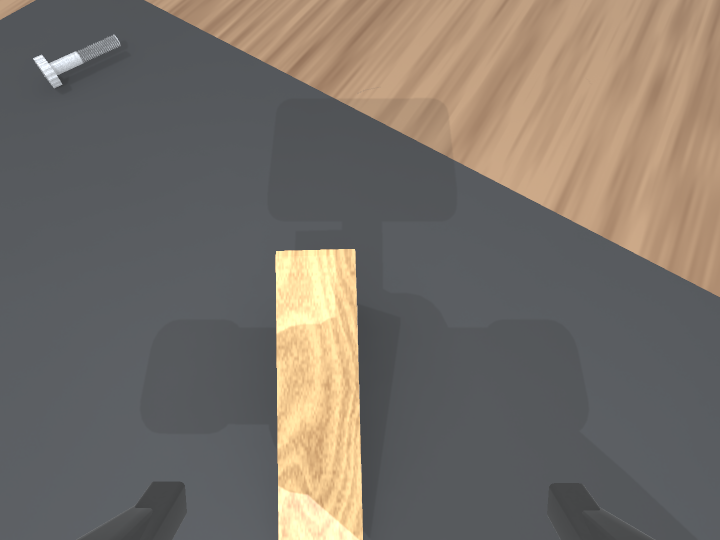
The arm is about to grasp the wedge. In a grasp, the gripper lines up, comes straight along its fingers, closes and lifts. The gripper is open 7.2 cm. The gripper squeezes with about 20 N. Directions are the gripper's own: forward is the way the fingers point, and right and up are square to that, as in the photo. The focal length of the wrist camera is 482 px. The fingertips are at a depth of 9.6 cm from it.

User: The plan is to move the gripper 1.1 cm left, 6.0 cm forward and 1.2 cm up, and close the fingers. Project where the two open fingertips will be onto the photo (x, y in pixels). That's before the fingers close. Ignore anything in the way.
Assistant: (220, 343) and (445, 343)

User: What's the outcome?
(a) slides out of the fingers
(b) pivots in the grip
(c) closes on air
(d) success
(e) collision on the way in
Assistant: d

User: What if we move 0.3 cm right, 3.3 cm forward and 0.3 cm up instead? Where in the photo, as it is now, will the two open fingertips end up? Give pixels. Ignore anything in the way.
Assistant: (242, 410) and (513, 411)

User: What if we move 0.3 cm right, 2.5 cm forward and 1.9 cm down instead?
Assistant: (240, 502) and (519, 503)

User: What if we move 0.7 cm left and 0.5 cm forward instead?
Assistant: (161, 481) and (502, 483)
